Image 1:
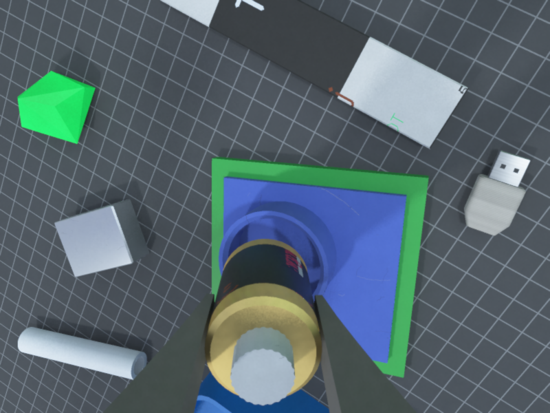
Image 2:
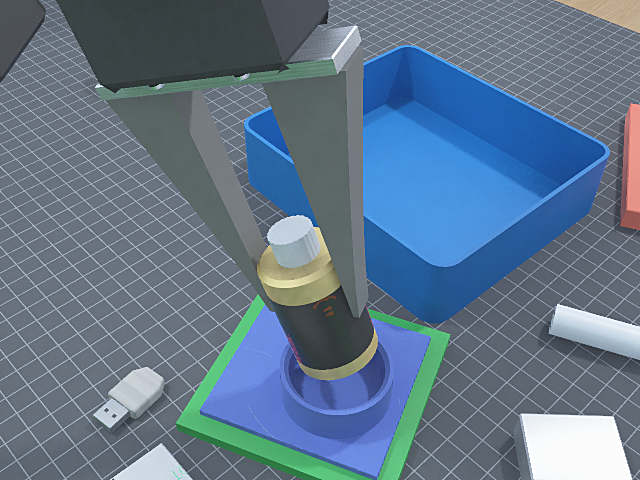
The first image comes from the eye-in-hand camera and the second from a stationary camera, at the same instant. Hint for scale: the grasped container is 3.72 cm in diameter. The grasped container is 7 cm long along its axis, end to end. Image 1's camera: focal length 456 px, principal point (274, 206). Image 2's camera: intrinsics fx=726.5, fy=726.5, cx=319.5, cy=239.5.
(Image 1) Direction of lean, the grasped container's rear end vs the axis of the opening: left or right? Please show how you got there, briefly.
Leading end at (265, 277)
50 mm back along its center line: (263, 339)
If it were straight, that would be at (215, 333)
The difference has a component of 45.4 px right
At about 2.84 px/mm, that's 45.4 / 2.84 = 16.0 mm
Its rear end leans asin(16.0 / 50) = 19° that way, so its leading end points left
So: Right

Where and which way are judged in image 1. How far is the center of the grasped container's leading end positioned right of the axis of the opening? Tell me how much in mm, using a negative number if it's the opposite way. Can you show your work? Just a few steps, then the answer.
Leading end at (265, 277), opening at (271, 267)
Gap along the axis ≈ 8.4 mm
Pushed straight in, it lands at (271, 270)
Its miss has a component of 0.0 px left
Scale that way ≈ 2.12 px/mm
Offset = 0.0 / 2.12 = 0.0 mm
So: 0.0

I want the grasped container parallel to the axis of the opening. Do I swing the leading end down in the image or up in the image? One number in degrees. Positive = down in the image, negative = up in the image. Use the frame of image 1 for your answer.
+1

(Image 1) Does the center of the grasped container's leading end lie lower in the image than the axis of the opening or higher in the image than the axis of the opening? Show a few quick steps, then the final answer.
Leading end at (265, 277), opening at (271, 267)
Gap along the axis ≈ 8.4 mm
Pushed straight in, it lands at (271, 270)
Its miss has a component of 3.8 px down in the image
Scale that way ≈ 2.08 px/mm
Offset = 3.8 / 2.08 = 1.8 mm
So: Lower
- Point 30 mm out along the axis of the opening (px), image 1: (247, 294)
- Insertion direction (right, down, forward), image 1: [0.31, -0.23, 0.92]
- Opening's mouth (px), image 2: (336, 365)
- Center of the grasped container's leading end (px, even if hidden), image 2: (338, 351)
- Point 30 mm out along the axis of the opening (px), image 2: (338, 323)
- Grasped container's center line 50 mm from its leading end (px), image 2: (304, 267)
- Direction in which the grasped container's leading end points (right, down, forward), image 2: [0.29, 0.77, 0.57]
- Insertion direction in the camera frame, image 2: [0.00, 0.72, 0.69]
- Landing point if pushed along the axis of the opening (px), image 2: (338, 362)
